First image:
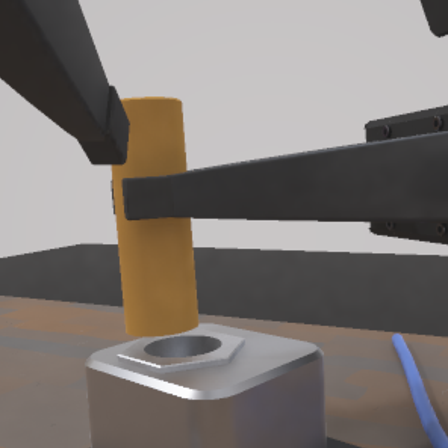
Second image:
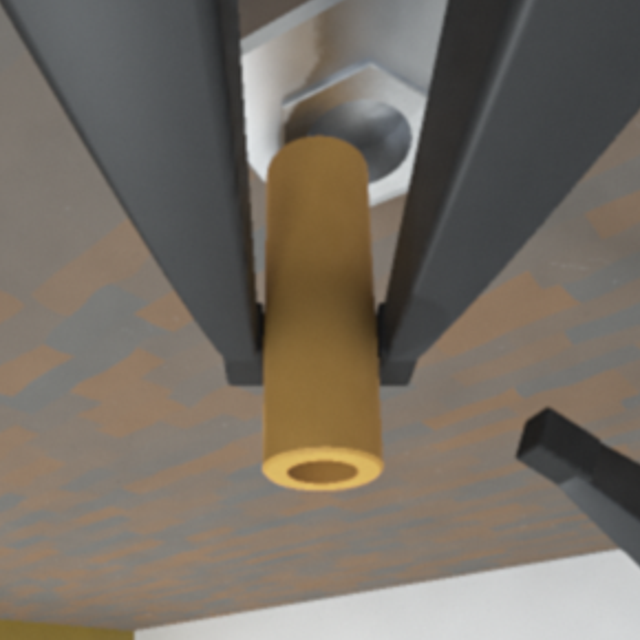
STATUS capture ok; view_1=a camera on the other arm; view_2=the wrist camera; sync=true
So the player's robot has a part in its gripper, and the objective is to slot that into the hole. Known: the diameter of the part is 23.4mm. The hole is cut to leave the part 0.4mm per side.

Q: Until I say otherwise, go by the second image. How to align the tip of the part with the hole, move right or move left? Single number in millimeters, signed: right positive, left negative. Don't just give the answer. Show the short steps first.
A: Tip at (316, 176), hole at (358, 146)
Gap along the axis ≈ 4.3 mm
Pushed straight in, it lands at (316, 162)
Its miss has a component of 43.1 px left
Scale that way ≈ 4.37 px/mm
Offset = 43.1 / 4.37 = 9.9 mm
Answer: 9.9

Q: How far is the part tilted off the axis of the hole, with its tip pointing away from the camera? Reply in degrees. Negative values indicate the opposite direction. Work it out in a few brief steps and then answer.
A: If it were straight, the part would be seen about 46° from end-on
It's seen about 47° from end-on
Its tail end leans 47 - 46 = 1° farther from the camera, so its tip points closer to the camera
Answer: -1

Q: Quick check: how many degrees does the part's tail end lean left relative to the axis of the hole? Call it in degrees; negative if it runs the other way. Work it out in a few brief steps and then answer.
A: Tip at (316, 176)
50 mm back along its center line: (320, 369)
If it were straight, that would be at (326, 367)
The difference has a component of 5.9 px left
At about 4.9 px/mm, that's 5.9 / 4.9 = 1.2 mm
Its tail end leans asin(1.2 / 50) = 1° that way, so its tip points right
Answer: 1

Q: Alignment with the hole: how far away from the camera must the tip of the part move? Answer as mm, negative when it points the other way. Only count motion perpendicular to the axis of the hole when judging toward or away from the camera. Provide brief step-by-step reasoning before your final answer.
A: The second image: tip at (316, 176), hole at (358, 146)
The first image: tip at (162, 327), hole at (183, 345)
Let g be the gap along the axis, d the offset away from the second image's camera, and s the offset to the right in the second image
s ≈ -9.9 mm
In the second image it looks 5.1 mm out along the axis: 0.69 g + 0.72 d + 0.03 s = 5.1
In the first image it looks 6.5 mm out along the axis: 0.96 g - 0.09 d - 0.26 s = 6.5
Solving: g = 4.4 mm, d = 3.3 mm
Answer: -3.3
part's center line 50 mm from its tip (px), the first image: (149, 173)
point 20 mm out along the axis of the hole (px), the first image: (179, 283)
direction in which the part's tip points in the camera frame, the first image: [0.06, 0.99, 0.10]
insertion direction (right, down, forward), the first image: [0.04, 0.99, 0.12]
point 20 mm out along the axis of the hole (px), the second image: (363, 216)
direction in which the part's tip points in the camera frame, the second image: [0.00, -0.94, 0.34]
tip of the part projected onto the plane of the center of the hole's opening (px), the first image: (163, 340)
